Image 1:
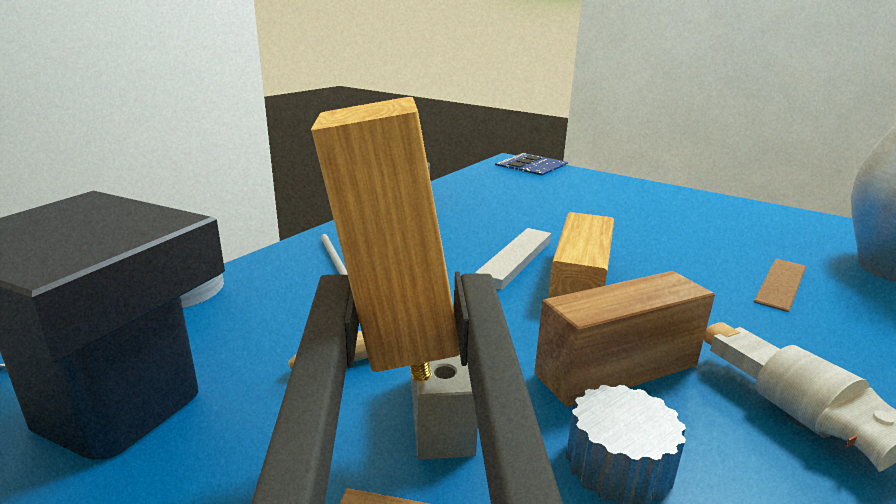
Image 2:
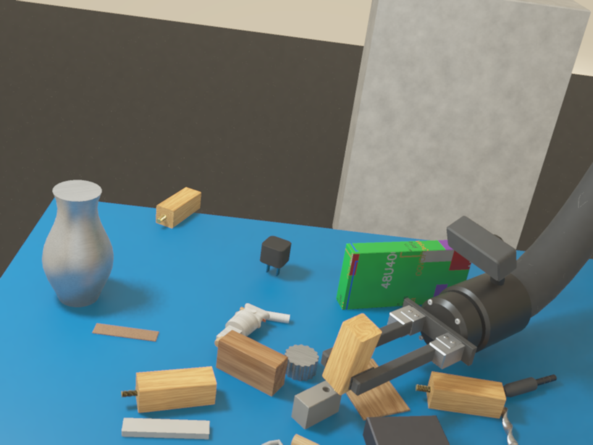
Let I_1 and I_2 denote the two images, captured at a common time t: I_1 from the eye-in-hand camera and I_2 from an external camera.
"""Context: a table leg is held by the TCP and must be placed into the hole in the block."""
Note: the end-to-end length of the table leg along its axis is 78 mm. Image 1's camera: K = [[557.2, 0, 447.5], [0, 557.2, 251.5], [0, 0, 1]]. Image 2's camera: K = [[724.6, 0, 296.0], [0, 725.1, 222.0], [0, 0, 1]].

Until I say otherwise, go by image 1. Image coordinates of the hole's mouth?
(444, 370)

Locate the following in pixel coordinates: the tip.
(422, 376)

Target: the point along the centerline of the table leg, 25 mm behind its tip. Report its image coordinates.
(406, 303)

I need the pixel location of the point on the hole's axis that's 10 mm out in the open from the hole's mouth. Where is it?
(445, 343)

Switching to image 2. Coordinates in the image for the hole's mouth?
(326, 389)

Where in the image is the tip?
(337, 389)

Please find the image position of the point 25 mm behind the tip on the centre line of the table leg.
(344, 370)

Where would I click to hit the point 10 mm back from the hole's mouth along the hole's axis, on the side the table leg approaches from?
(328, 380)

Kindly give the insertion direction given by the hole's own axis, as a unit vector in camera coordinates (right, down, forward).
[-0.13, 0.87, 0.47]

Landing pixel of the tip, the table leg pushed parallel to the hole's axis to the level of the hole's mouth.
(336, 391)

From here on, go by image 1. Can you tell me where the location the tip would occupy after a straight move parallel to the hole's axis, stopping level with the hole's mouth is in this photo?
(422, 382)

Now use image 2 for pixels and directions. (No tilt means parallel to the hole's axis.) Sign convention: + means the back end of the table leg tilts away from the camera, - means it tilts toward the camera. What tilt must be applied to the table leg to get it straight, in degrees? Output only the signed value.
+8

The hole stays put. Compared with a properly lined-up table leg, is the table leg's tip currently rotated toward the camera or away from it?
The tip is rotated 8° away from the camera.

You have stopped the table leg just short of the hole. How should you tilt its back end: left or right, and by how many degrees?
Left, 7°

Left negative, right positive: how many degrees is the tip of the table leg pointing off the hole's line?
-7°

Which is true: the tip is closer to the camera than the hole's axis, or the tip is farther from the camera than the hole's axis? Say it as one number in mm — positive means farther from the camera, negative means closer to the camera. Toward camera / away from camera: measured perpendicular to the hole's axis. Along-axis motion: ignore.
-1

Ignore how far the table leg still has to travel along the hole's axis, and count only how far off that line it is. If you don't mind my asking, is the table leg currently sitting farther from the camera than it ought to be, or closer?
closer

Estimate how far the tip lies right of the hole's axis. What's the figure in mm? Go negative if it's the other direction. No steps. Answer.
9

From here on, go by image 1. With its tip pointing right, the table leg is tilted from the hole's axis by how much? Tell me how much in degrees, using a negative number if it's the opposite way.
10

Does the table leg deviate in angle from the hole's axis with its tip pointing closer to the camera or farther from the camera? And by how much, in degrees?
0°
